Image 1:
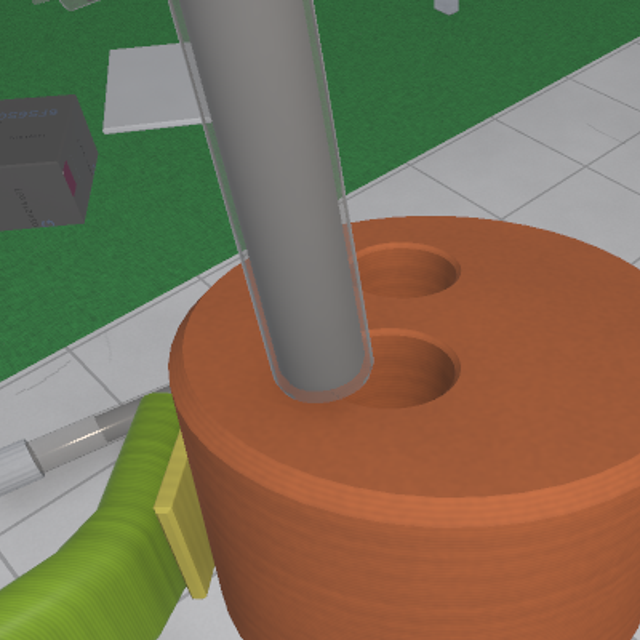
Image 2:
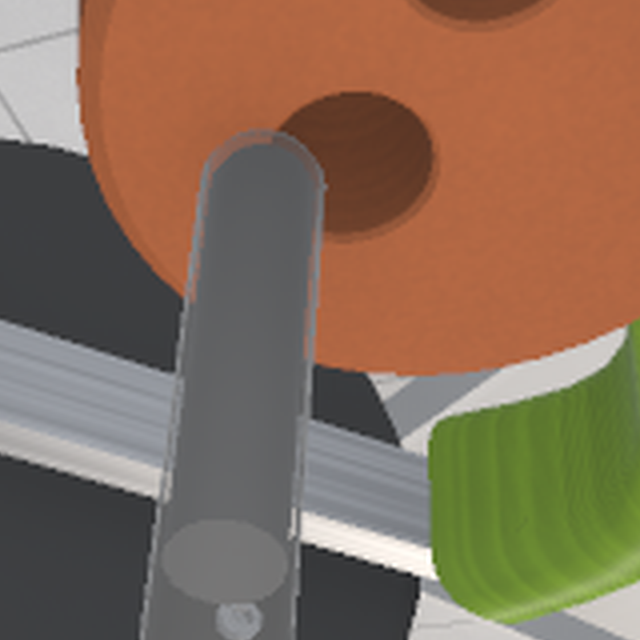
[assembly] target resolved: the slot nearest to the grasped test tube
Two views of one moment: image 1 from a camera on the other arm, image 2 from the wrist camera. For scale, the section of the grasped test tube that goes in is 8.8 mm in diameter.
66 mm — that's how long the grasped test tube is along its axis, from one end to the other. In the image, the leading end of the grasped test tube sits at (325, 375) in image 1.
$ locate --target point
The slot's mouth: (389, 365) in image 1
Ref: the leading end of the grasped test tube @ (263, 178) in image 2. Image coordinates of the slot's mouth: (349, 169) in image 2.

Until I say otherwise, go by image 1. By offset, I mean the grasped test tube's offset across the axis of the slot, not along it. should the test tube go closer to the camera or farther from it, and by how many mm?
farther from the camera, 2 mm

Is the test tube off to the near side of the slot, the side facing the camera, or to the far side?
near

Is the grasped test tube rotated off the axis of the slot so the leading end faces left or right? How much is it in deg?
6° right

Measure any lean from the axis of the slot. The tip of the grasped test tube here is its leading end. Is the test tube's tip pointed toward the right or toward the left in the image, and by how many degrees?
Toward the right, 6°

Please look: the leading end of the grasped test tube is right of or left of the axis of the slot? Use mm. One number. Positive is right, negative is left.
-6

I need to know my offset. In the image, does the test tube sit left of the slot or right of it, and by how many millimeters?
Left of it, 6 mm
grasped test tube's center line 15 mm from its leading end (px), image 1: (289, 213)
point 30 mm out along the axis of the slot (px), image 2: (383, 482)
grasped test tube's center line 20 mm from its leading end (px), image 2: (244, 371)
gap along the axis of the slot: 1 mm
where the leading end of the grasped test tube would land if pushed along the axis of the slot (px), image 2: (263, 173)
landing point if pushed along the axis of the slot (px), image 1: (325, 380)

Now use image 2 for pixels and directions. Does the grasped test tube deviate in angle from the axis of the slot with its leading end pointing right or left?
right
